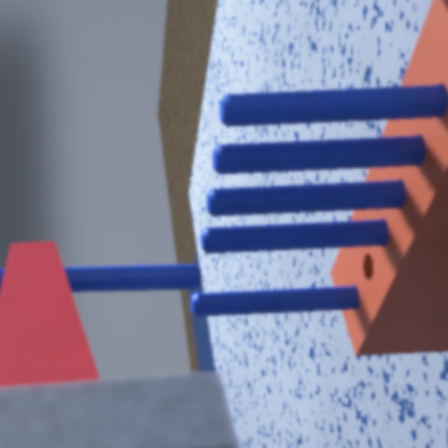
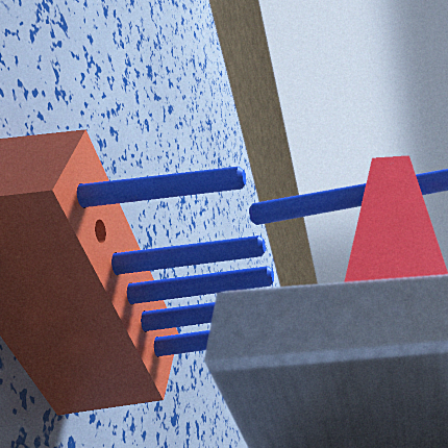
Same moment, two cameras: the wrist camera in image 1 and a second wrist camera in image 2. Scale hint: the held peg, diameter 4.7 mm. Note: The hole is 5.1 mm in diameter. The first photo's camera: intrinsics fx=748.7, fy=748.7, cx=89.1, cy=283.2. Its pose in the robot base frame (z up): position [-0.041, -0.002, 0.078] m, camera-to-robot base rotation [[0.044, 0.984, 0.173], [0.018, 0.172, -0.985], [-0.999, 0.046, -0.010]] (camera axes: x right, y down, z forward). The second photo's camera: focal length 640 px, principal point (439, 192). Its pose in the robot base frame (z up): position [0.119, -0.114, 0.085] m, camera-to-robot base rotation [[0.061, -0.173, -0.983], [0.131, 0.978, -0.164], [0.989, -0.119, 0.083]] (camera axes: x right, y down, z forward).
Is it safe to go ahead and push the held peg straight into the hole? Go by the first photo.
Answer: No. Swing the held peg's rear end 3.4 degrees nearer to the camera, pivoting on its tip. Then slide it straight in.
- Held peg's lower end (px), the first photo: (201, 276)
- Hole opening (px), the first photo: (368, 266)
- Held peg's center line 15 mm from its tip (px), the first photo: (119, 278)
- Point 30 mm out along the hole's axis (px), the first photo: (205, 274)
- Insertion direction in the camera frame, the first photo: [1.00, -0.05, 0.01]
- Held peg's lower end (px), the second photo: (250, 214)
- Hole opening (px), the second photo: (100, 231)
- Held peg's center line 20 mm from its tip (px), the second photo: (344, 198)
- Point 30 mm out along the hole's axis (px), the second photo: (246, 213)
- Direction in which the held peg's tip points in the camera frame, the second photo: [-0.98, 0.18, -0.11]
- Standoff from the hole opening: 30.9 mm
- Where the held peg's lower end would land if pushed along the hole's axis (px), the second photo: (100, 233)
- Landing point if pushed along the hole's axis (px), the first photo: (369, 268)
